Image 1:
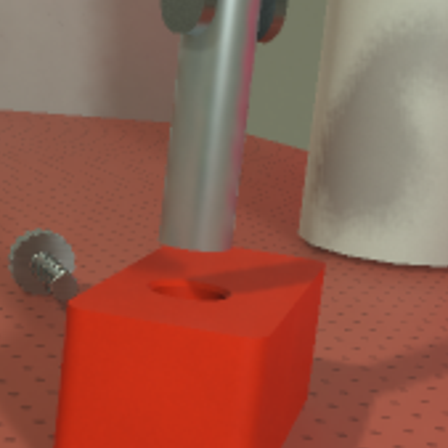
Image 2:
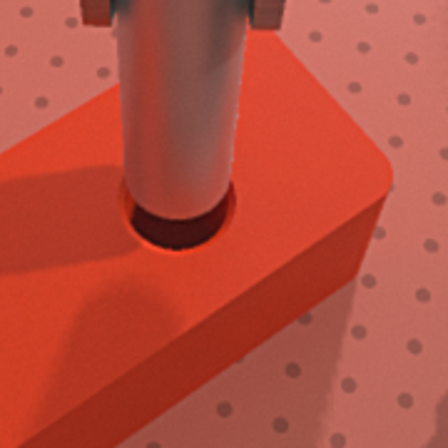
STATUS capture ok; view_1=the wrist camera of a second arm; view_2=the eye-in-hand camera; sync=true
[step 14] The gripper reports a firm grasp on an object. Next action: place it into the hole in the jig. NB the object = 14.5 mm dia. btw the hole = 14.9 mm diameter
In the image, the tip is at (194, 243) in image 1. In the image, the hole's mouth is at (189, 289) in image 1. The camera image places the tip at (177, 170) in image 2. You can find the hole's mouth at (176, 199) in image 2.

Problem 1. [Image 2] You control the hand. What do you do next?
It's lined up and straight, so slide it straight in.
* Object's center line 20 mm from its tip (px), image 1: (206, 142)
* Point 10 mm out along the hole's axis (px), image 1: (195, 240)
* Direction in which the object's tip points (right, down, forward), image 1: [-0.12, 0.98, 0.18]
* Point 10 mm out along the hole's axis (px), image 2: (177, 167)
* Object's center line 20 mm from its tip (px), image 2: (179, 96)
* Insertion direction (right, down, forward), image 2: [0.02, 0.53, 0.85]
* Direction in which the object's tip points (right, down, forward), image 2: [0.02, 0.53, 0.85]
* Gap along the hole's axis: 9.3 mm
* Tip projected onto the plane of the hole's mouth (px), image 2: (176, 199)
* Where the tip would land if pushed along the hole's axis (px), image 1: (189, 289)
